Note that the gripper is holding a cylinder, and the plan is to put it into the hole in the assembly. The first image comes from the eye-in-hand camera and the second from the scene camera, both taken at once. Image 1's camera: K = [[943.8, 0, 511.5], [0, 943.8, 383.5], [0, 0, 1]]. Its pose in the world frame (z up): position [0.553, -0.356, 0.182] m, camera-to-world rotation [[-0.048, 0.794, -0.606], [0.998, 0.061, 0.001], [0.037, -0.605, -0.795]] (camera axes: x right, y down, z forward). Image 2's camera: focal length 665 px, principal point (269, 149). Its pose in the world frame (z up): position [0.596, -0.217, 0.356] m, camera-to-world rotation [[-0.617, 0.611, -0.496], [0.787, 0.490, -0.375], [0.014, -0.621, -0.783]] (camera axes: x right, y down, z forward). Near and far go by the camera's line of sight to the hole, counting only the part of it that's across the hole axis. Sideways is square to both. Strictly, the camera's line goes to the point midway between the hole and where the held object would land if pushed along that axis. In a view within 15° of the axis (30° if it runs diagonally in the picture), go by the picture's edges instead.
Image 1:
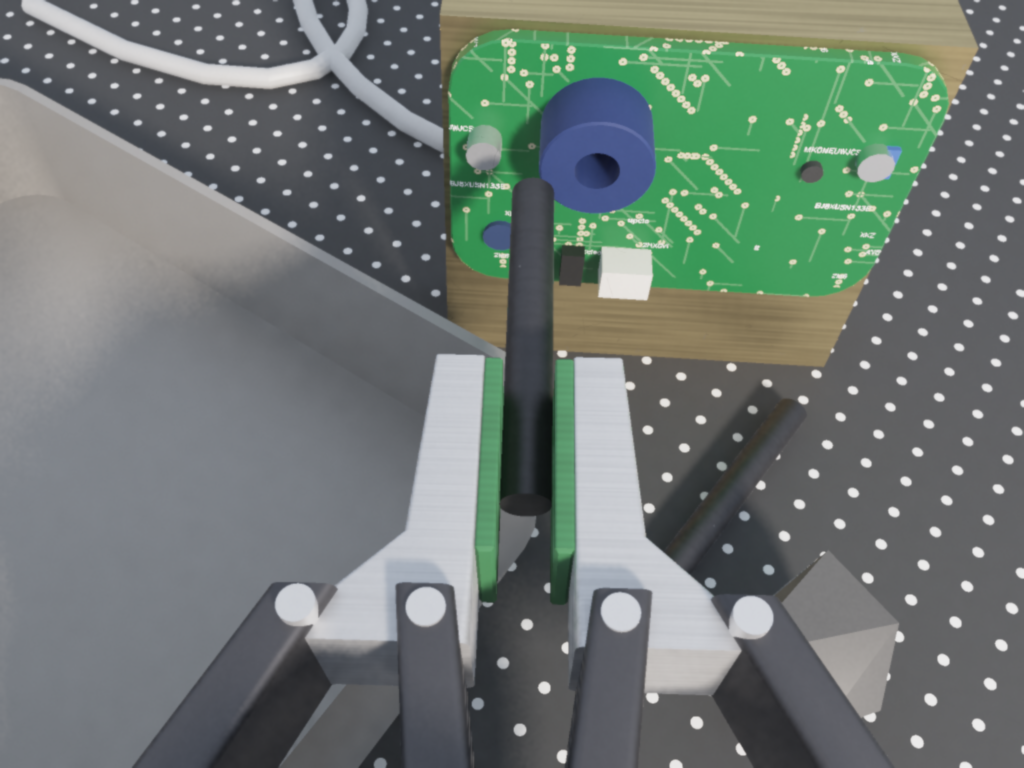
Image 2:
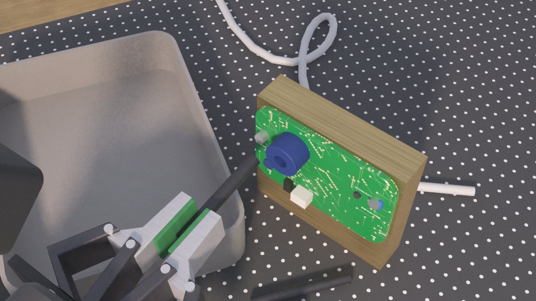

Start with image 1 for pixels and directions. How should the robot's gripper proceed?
Tilt the cylinder's rear end 4° toward the viewer, pivoting on its tip. Shift the cylinder 1.12 cm to the right and 0.18 cm away from the viewer. Then push it straight in.
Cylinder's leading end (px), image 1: (533, 193)
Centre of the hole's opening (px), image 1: (597, 171)
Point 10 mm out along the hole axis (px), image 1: (597, 209)
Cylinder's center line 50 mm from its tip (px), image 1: (527, 444)
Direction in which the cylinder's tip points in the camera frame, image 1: [0.03, -0.84, 0.55]
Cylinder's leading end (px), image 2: (254, 159)
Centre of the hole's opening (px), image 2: (280, 161)
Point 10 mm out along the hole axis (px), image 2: (268, 173)
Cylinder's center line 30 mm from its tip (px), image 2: (218, 198)
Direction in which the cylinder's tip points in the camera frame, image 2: [0.60, -0.66, 0.45]
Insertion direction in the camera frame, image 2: [0.62, -0.61, 0.50]
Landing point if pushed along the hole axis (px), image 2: (263, 150)
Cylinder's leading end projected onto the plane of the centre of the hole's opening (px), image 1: (534, 163)
